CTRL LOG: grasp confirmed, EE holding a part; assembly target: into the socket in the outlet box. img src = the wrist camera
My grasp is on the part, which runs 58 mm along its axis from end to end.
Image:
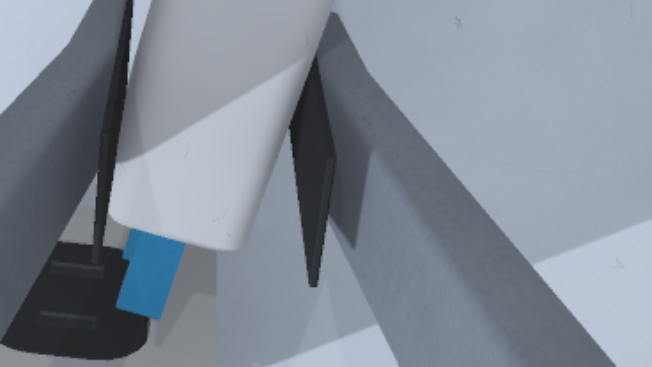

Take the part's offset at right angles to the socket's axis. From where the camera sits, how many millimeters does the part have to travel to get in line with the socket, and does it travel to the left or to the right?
9.7 mm, to the left

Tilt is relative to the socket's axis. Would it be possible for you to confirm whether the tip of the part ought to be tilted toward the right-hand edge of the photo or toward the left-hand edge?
It ought to be tilted toward the right-hand edge.
